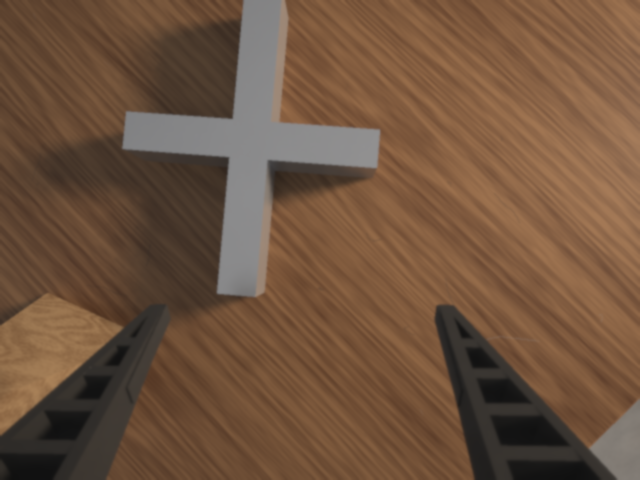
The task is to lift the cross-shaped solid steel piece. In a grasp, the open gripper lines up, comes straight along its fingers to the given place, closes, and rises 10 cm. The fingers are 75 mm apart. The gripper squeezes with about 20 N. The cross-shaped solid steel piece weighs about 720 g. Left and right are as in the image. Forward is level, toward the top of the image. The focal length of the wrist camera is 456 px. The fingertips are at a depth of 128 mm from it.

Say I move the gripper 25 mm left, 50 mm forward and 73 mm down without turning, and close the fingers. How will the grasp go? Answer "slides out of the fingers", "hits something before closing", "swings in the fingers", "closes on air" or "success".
success

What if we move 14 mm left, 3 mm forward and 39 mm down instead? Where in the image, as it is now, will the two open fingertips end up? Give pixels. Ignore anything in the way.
(170, 290) and (373, 290)

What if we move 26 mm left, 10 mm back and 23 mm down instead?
(116, 334) and (339, 335)

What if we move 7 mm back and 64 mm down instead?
(224, 311) and (402, 311)

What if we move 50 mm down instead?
(215, 296) and (407, 297)
